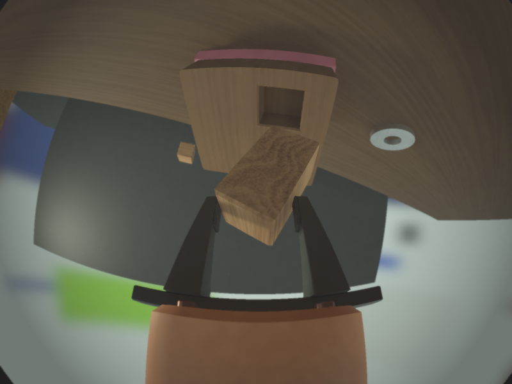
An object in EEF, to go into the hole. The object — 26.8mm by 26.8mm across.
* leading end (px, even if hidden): [293, 151]
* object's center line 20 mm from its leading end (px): [277, 175]
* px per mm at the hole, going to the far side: 1.4
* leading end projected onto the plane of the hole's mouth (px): [296, 128]
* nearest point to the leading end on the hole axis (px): [274, 128]
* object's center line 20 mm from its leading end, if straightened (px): [290, 177]
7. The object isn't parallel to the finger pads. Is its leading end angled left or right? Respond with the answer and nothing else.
right
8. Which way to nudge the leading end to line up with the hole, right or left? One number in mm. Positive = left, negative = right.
12
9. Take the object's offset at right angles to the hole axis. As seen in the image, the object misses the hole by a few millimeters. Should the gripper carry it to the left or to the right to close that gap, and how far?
To the left, 12 mm
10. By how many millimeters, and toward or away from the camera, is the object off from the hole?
12 mm away from the camera.
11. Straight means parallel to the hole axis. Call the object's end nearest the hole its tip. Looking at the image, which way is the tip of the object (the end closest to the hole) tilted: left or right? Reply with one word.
right
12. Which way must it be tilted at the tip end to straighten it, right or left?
left
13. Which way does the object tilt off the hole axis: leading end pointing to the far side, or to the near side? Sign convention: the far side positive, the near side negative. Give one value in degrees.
-5
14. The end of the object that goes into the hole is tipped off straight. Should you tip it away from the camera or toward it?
away
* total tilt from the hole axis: 19°
